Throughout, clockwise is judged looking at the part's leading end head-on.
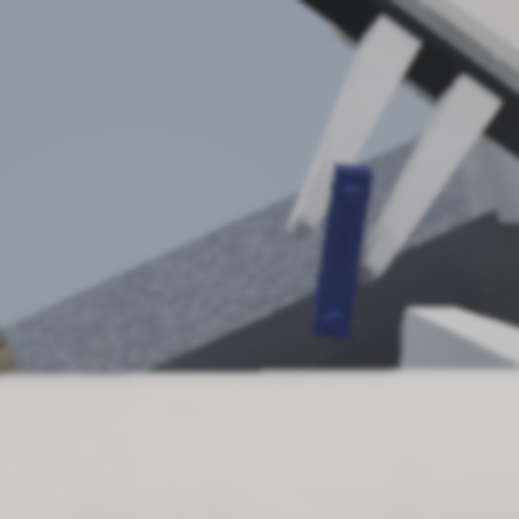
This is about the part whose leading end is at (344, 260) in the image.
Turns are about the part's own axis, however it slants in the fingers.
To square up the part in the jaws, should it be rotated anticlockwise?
no
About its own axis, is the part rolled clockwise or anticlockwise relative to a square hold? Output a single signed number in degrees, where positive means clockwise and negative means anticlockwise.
-29
